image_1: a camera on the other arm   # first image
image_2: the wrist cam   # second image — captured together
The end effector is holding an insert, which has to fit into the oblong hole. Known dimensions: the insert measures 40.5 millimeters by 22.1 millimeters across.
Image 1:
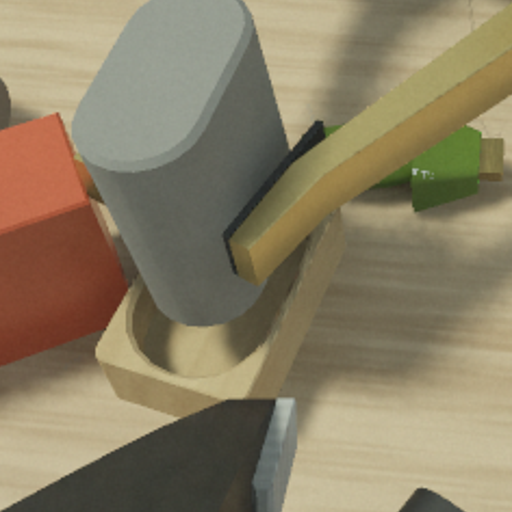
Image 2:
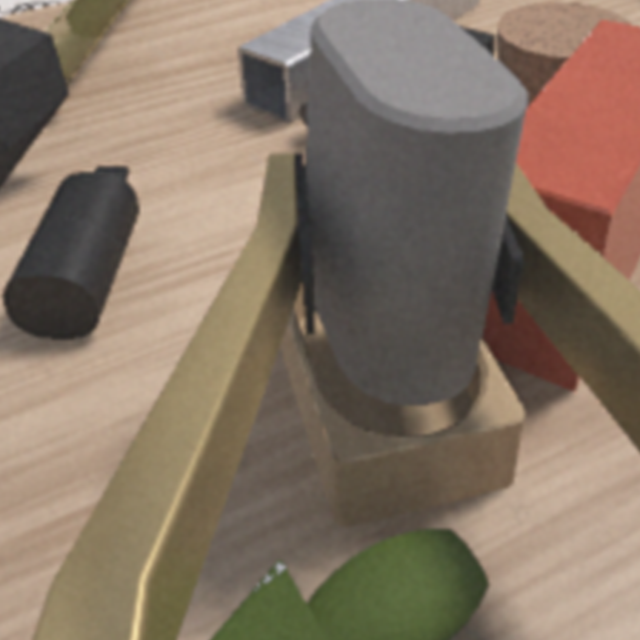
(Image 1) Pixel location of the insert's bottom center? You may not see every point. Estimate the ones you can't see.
(229, 241)
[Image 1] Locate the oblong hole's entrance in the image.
(221, 273)
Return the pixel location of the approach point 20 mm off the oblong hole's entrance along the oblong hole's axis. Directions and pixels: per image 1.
(203, 215)
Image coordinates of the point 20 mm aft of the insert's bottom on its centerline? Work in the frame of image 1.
(205, 179)
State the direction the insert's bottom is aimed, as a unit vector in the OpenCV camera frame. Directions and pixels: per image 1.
[0.08, 0.56, 0.83]
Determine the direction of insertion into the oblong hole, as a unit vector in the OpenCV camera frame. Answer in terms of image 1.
[0.01, 0.54, 0.84]
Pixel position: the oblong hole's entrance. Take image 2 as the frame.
(381, 327)
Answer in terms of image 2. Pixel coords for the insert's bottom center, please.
(383, 317)
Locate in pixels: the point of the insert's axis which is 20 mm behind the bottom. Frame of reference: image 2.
(393, 222)
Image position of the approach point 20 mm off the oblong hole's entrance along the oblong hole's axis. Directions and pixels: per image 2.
(382, 239)
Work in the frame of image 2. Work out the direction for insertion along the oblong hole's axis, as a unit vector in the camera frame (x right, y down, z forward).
[0.06, 0.83, 0.55]
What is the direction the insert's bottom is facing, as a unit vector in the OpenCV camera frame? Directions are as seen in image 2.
[-0.01, 0.84, 0.54]
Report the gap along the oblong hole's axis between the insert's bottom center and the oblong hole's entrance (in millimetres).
6.3 mm
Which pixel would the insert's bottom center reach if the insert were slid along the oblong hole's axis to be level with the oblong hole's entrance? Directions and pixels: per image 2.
(383, 344)
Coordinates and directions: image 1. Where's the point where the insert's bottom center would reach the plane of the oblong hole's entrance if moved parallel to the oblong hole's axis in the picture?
(234, 258)
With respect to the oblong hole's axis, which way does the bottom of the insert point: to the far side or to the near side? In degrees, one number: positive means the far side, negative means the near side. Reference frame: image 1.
-2
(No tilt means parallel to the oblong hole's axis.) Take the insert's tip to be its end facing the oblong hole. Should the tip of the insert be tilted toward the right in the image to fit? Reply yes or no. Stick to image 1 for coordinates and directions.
no
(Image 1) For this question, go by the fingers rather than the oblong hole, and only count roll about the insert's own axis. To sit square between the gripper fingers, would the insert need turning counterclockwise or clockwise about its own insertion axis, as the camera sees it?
Clockwise
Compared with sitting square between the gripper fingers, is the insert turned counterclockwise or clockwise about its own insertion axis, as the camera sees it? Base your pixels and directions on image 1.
Counterclockwise
